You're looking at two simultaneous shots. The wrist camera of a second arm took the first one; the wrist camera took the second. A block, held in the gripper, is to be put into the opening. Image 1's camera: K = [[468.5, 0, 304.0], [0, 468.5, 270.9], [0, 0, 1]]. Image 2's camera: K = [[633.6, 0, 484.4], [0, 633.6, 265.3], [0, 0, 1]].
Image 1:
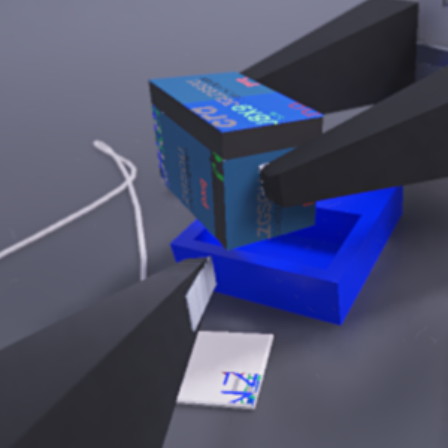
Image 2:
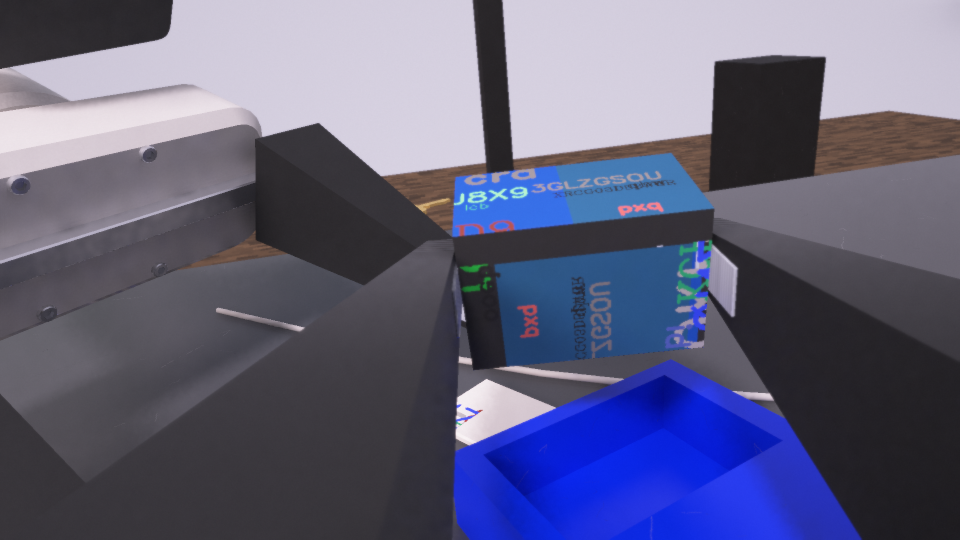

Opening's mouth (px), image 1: (277, 227)
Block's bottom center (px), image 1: (233, 202)
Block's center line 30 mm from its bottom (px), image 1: (230, 111)
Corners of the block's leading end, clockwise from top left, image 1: (161, 181), (237, 166), (314, 225), (227, 251)
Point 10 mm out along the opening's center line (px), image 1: (274, 205)
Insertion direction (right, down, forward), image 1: [0.10, 0.77, 0.63]
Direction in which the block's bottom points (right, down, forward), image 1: [-0.06, 0.81, 0.58]
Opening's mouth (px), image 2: (630, 447)
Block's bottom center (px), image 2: (577, 320)
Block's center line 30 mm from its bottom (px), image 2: (572, 209)
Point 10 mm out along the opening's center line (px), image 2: (630, 410)
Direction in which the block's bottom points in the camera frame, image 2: [0.11, 0.86, 0.50]
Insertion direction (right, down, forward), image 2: [0.08, 0.93, 0.35]
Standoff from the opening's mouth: 23.7 mm
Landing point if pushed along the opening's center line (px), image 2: (580, 403)
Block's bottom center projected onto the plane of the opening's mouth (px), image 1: (245, 257)
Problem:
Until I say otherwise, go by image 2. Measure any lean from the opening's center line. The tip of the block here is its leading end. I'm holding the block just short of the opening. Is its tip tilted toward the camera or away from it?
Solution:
Away from the camera.
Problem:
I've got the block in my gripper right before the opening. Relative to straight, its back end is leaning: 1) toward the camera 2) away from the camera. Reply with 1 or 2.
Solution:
1
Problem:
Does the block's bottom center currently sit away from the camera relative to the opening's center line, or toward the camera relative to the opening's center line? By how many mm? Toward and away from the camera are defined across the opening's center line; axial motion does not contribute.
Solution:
Away, 17.7 mm
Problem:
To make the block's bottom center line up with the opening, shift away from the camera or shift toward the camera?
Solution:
Toward
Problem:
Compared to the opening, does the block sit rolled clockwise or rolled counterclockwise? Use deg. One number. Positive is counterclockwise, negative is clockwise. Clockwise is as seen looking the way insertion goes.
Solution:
-30
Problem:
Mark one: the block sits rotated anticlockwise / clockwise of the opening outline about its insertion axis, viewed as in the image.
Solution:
clockwise
